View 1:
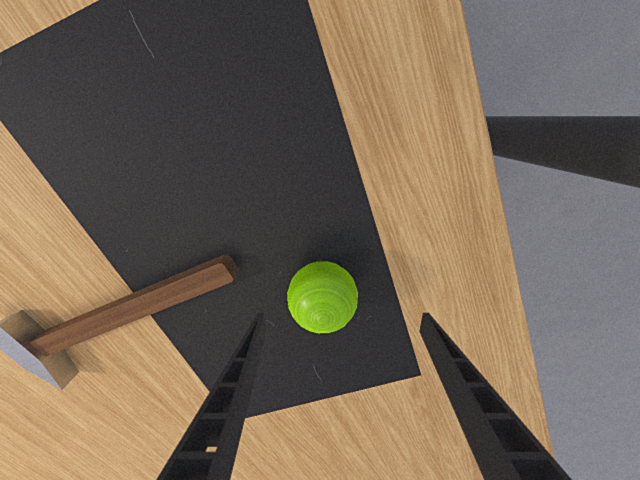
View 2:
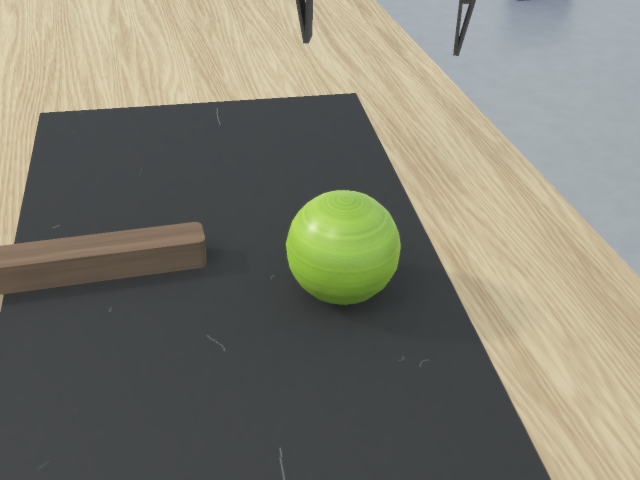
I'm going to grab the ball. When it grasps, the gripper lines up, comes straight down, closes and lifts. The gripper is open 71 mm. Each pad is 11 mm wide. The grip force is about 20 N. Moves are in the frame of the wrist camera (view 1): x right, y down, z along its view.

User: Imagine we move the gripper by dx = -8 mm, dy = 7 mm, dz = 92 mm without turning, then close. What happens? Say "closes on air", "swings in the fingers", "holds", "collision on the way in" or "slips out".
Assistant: holds

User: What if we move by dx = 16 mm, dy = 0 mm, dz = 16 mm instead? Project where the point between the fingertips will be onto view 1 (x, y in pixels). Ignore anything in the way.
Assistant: (370, 313)

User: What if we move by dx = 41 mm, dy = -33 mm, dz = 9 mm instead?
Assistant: (425, 249)

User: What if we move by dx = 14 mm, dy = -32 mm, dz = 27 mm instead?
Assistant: (364, 250)

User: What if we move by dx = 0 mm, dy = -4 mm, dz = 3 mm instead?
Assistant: (341, 311)
